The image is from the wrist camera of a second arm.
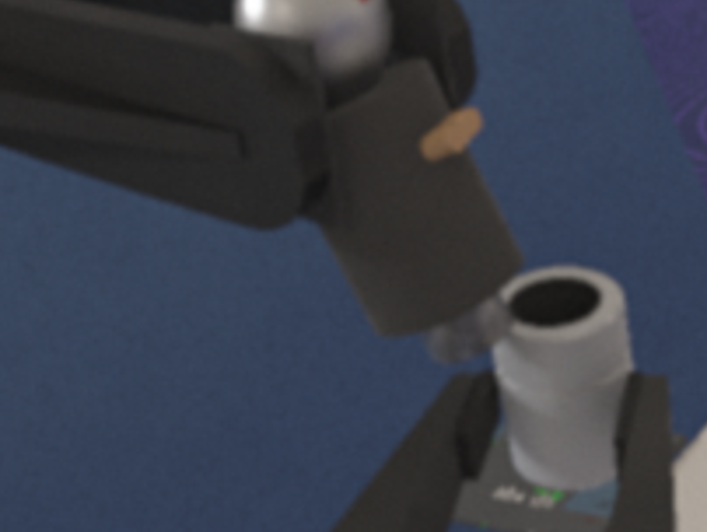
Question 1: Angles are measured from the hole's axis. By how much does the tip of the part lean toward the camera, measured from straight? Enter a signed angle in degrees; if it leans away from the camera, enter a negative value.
12°
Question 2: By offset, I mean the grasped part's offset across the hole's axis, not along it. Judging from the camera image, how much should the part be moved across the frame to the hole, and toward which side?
9.9 mm toward the right
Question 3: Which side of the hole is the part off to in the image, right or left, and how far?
Left, 9.9 mm
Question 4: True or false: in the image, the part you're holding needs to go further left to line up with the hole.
False
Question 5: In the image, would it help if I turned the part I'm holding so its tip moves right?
No
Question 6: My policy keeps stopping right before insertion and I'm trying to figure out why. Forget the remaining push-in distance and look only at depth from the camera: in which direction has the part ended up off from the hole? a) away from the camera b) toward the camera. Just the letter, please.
b
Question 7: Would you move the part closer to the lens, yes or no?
No
